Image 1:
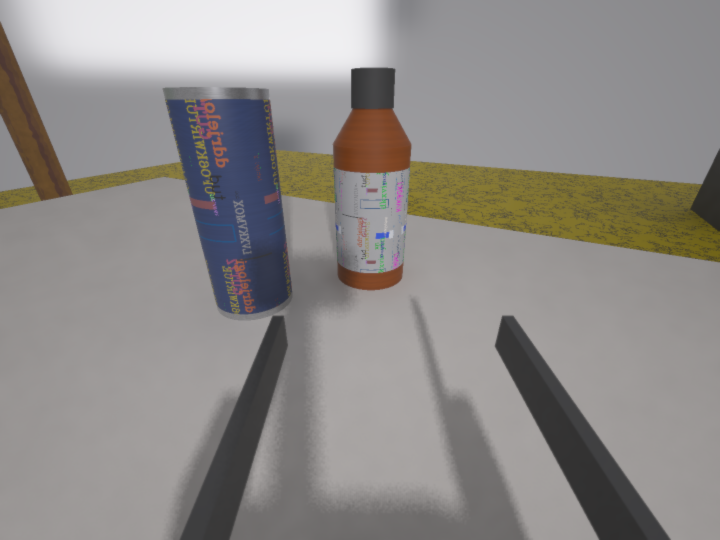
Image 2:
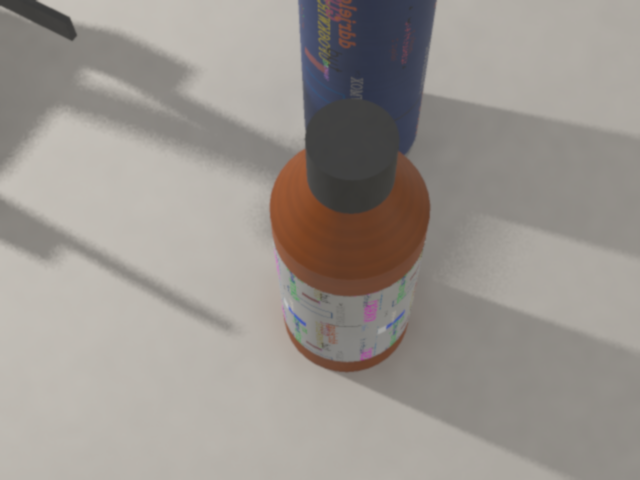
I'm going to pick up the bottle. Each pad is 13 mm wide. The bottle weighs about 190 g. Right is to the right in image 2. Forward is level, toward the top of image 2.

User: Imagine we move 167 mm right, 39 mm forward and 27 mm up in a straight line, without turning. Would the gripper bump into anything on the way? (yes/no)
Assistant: yes
